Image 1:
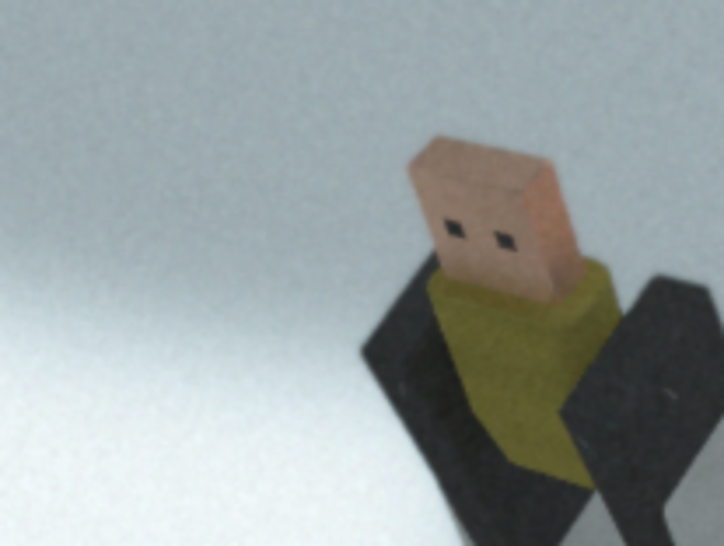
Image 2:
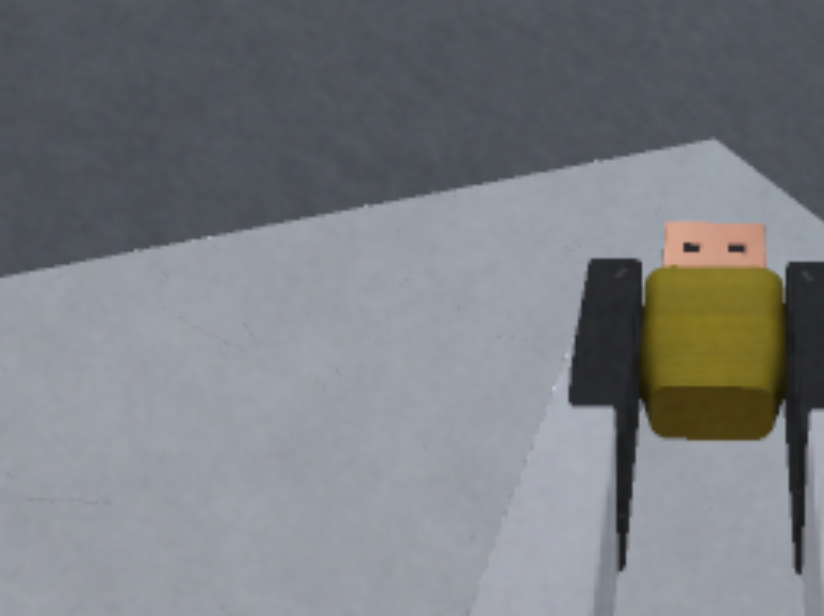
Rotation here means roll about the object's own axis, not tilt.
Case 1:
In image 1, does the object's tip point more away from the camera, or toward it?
Toward

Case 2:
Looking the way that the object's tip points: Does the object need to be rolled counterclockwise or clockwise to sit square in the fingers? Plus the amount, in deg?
0.0 degrees
